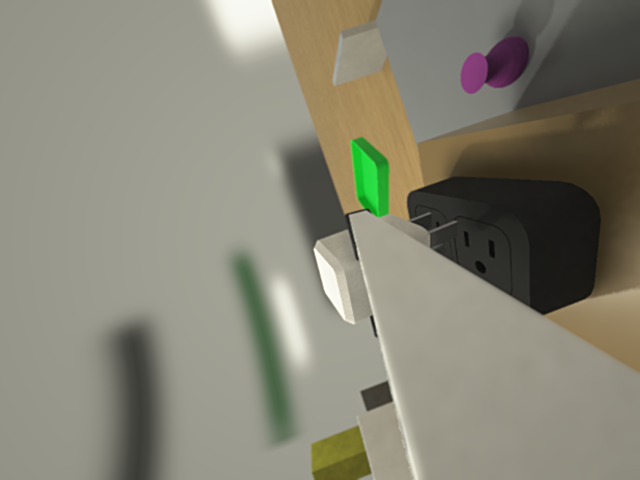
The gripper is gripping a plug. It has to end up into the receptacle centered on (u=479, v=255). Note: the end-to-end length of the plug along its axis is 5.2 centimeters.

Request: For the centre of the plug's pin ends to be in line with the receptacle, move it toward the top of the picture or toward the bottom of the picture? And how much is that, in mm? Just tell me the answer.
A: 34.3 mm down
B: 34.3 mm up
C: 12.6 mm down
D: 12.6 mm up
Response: C

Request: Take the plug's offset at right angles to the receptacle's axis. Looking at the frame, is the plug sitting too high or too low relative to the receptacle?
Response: Too high

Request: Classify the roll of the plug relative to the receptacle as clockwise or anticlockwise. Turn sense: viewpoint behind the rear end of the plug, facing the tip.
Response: Clockwise

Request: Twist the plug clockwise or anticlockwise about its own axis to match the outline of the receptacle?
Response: Anticlockwise

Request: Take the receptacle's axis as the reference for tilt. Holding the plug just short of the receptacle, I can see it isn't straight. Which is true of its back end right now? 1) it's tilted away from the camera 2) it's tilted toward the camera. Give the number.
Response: 2

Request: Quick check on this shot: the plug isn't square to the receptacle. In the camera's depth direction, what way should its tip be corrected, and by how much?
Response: Toward the camera, 10.6°
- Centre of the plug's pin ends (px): (442, 234)
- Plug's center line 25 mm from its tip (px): (392, 256)
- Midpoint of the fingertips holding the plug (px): (366, 256)
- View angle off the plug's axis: 50.1°
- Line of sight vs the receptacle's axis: 56.5°
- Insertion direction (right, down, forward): [0.94, -0.33, 0.04]
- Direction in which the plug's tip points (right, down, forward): [0.91, -0.34, 0.23]

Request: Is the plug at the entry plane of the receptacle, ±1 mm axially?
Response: No
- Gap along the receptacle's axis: 11.1 mm
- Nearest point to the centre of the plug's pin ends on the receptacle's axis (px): (454, 264)
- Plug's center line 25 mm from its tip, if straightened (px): (386, 255)
